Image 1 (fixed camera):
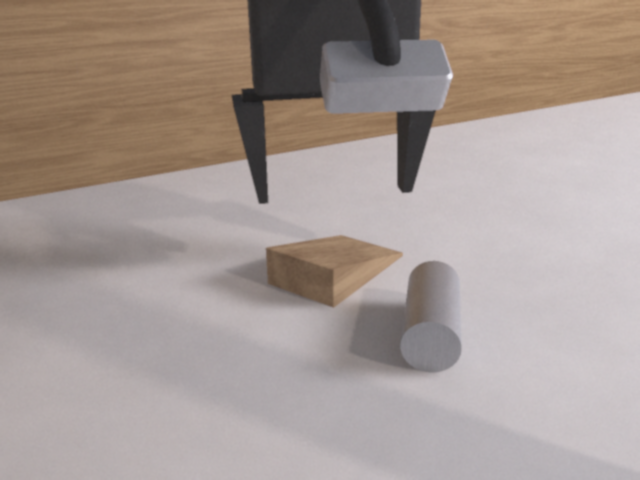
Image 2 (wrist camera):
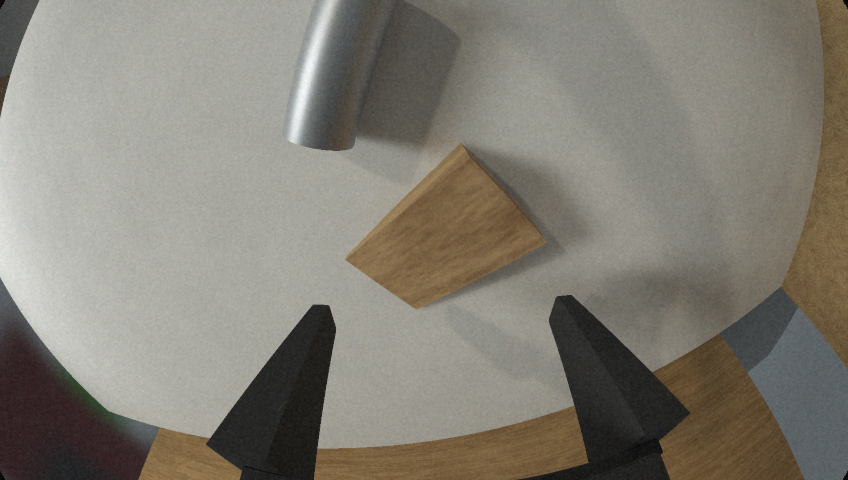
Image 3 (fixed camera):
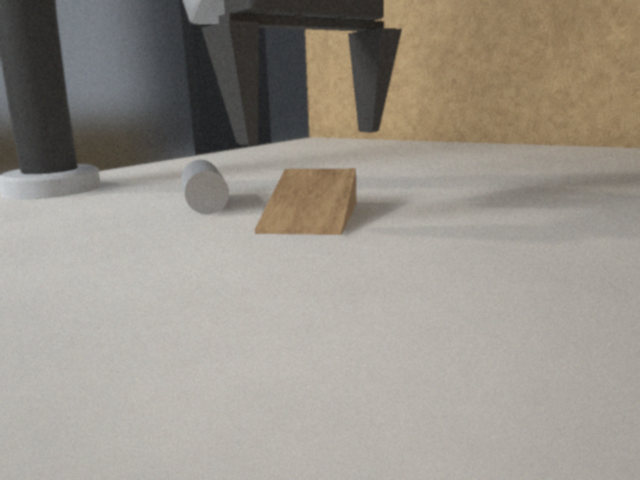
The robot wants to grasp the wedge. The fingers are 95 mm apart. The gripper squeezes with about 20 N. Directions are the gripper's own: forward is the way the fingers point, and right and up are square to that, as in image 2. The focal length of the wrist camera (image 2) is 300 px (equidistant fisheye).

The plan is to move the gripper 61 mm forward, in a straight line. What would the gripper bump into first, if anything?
The wedge

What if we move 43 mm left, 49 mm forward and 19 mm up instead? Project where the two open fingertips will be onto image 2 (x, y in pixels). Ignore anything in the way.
[274, 227] and [446, 220]

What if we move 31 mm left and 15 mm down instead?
[281, 337] and [481, 337]

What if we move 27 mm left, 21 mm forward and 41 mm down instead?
[312, 340] and [477, 339]

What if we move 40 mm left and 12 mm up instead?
[244, 293] and [464, 293]

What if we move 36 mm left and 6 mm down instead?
[264, 323] and [470, 325]

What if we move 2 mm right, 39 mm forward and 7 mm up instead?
[351, 251] and [533, 246]

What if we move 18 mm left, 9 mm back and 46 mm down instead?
[316, 388] and [500, 386]

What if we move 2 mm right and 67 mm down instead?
[363, 396] and [525, 388]
